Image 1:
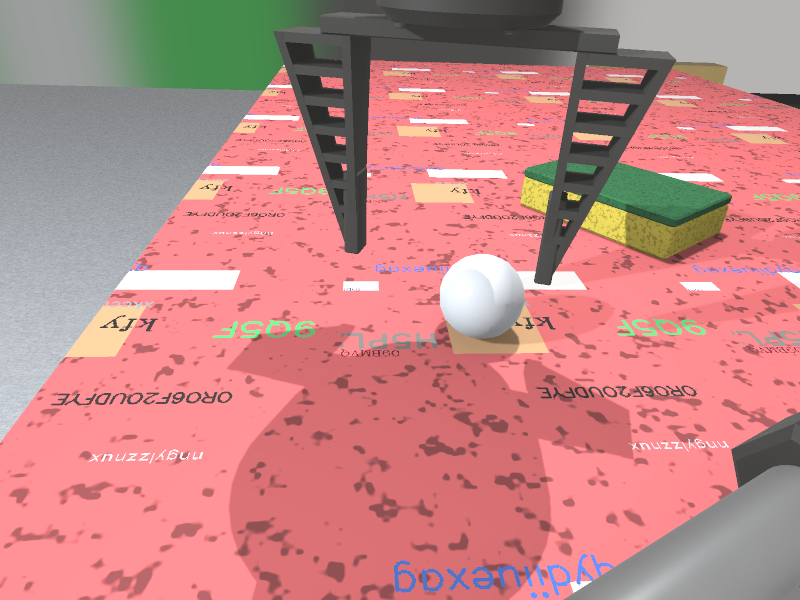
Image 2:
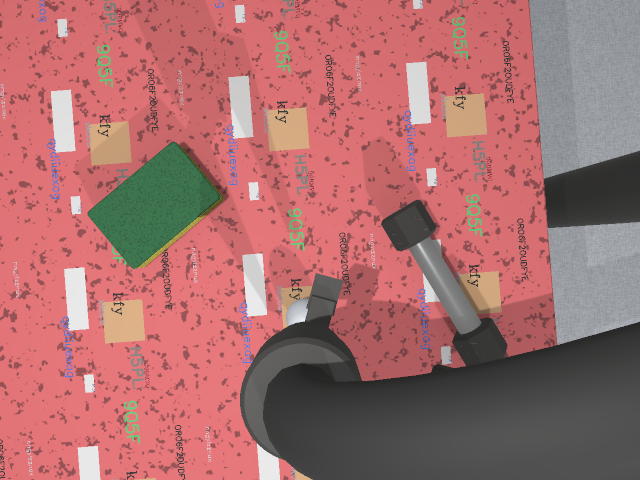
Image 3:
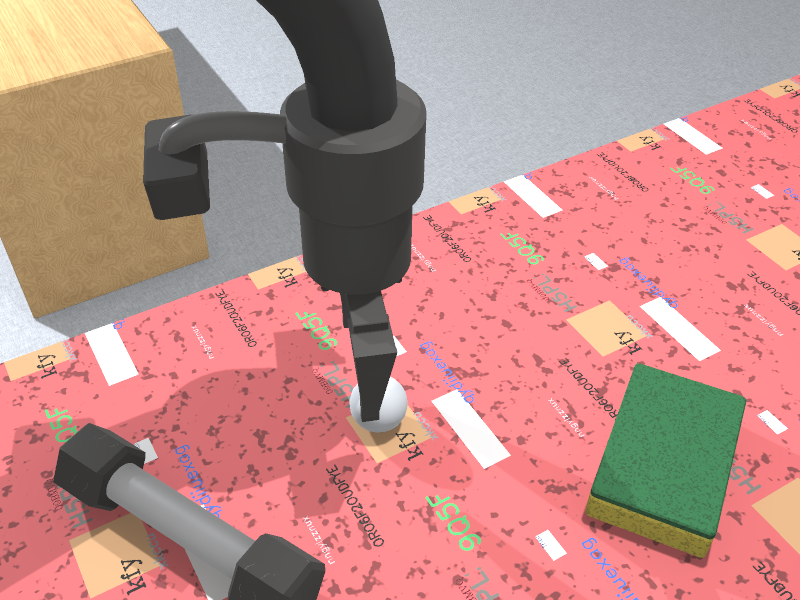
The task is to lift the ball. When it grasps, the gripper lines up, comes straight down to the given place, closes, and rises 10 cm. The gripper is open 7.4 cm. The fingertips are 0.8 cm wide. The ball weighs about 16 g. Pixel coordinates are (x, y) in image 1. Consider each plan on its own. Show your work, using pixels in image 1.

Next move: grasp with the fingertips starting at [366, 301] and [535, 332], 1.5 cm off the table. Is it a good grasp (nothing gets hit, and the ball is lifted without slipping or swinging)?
Way in: clear.
The fingers overlap it by 1.9 cm from their tips.
They only catch its edge, so the first finger pushes it aside.
Answer: No.

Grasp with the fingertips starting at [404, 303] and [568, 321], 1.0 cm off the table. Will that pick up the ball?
Way in: clear.
The fingers overlap it by 2.7 cm from their tips.
Width at the pads: 3.7 cm
Once gripped, the pads press on it head-on.
Weight: about 16 g
Center of mass: [481, 296], 0.0 cm horizontally from the middle of where it's gripped
The pads can hold that.
Answer: Yes

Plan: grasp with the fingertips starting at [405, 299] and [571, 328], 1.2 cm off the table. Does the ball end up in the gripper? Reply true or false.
Way in: clear.
The fingers overlap it by 2.5 cm from their tips.
Width at the pads: 3.7 cm
Once gripped, the pads press on it head-on.
Weight: about 16 g
Center of mass: [481, 296], 0.4 cm horizontally from the middle of where it's gripped
The pads can hold that.
Answer: true

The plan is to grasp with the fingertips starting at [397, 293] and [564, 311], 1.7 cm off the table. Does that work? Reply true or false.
Way in: clear.
The fingers overlap it by 2.1 cm from their tips.
Width at the pads: 3.7 cm
Once gripped, the pads press on it head-on.
Weight: about 16 g
Center of mass: [481, 296], 0.2 cm horizontally from the middle of where it's gripped
The pads can hold that.
Answer: true

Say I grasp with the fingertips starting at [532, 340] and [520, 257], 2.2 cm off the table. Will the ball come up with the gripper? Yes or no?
Way in: clear.
The fingers overlap it by 0.8 cm from their tips.
They meet a corner or a slope.
That's too steep for friction to hold.
Answer: No

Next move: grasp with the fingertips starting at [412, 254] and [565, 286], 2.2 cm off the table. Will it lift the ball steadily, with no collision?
Way in: clear.
The fingers overlap it by 0.7 cm from their tips.
They meet a corner or a slope.
That's too steep for friction to hold.
Answer: No.
